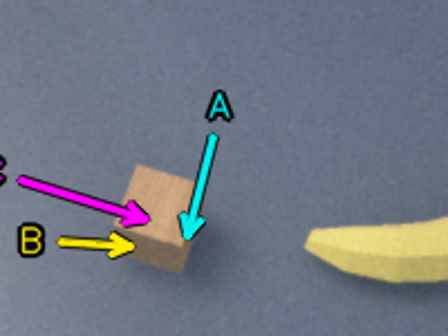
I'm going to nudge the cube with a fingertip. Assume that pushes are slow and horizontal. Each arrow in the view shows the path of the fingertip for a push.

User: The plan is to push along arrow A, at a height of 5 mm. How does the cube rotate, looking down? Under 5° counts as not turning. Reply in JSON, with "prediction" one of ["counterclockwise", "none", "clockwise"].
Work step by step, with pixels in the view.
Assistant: The push goes from (213, 136) to (187, 235).
In the view, it goes mostly down.
The center of mass is at (159, 219). Projected to the push's height, it's at (159, 229).
The push's line passes right of the center of mass.
Pushing down, right of the center of mass, turns it clockwise.
Answer: {"prediction": "clockwise"}
